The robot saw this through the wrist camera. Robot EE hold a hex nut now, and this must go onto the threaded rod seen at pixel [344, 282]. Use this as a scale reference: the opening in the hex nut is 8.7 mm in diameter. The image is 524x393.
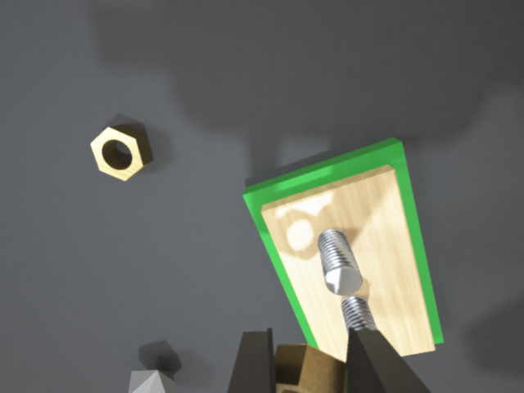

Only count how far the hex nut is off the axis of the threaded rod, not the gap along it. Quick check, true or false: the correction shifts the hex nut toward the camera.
True

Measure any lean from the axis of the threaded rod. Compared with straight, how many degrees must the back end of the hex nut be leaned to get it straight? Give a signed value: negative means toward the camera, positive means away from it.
-16°

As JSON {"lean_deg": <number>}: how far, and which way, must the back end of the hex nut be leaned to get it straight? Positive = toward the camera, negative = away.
{"lean_deg": 16}

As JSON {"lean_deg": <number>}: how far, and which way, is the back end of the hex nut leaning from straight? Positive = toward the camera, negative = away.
{"lean_deg": -16}

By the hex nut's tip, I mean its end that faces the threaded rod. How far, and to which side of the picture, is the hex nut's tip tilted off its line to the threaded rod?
19° to the right

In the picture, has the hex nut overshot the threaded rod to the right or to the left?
It has overshot to the left.

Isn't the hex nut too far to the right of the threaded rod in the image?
No

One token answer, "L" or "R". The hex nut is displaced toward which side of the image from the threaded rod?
L
